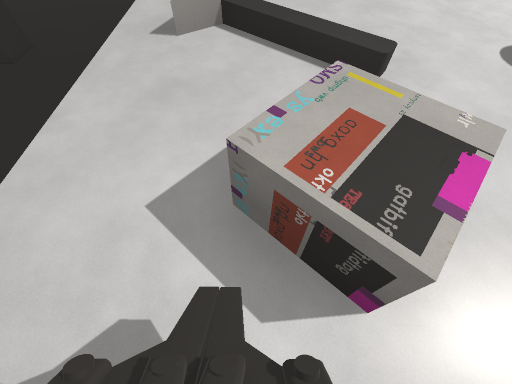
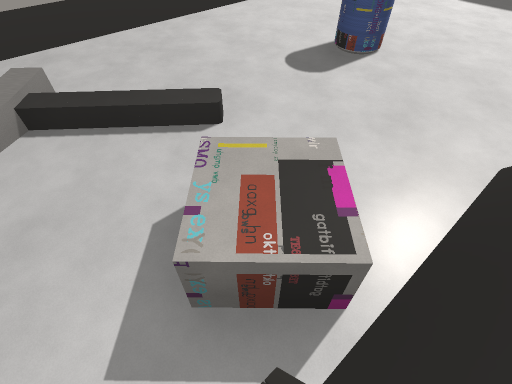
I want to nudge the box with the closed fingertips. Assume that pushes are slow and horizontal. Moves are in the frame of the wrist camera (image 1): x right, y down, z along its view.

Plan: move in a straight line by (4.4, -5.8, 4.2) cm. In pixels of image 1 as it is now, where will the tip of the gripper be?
(321, 157)

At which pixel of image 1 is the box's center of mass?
(351, 171)

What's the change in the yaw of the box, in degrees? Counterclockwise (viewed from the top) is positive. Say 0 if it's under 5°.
-19
